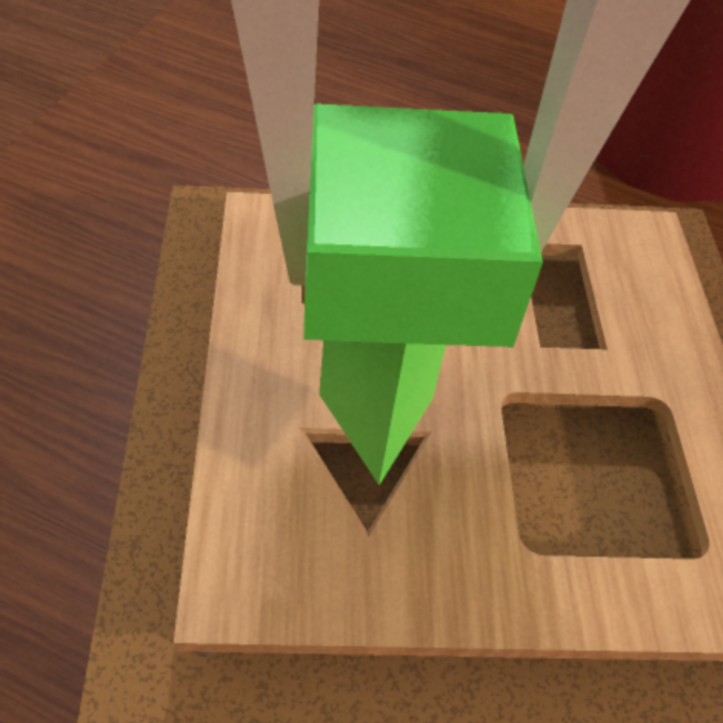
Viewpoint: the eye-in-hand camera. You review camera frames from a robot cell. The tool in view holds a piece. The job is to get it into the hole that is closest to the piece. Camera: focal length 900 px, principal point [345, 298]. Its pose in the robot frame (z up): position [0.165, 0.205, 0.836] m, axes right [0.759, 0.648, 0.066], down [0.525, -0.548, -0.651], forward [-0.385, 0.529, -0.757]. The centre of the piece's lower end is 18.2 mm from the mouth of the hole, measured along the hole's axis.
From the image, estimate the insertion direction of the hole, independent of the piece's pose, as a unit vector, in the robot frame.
[0.00, 0.00, -1.00]
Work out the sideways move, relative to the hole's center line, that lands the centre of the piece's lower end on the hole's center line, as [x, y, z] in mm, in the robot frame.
[-0.8, -0.7, 0.0]
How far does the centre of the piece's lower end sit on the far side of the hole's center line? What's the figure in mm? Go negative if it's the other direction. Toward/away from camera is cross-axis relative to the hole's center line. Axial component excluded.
+0.2
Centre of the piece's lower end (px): [377, 424]
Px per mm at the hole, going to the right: 4.0
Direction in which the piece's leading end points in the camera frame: [-0.07, 0.65, 0.76]
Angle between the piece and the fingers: 0°
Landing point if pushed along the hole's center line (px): [370, 463]
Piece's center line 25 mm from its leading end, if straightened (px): [387, 361]
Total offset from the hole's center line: 1.0 mm
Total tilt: 0°
